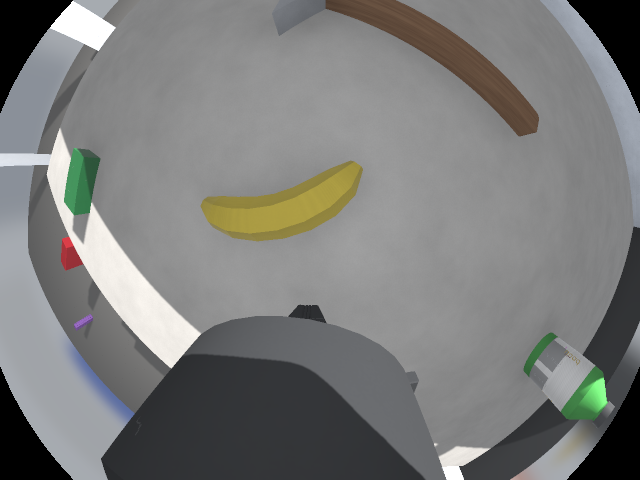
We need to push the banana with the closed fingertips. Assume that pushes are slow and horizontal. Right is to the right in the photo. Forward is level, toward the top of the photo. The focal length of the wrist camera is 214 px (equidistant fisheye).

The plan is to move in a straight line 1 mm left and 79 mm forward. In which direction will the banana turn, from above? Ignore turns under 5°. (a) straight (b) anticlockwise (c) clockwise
b

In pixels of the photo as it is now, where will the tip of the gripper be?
(305, 178)

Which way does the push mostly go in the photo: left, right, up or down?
up

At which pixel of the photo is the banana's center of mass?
(277, 208)

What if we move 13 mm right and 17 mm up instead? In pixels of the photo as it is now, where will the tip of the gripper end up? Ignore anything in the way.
(330, 324)
